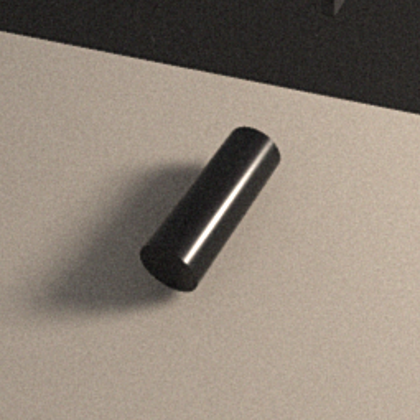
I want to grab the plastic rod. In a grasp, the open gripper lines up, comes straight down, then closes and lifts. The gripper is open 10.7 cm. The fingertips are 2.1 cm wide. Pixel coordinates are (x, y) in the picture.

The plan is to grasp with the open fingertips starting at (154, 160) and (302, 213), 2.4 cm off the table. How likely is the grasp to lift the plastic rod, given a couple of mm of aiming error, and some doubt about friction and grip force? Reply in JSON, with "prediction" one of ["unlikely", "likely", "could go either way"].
{"prediction": "likely"}
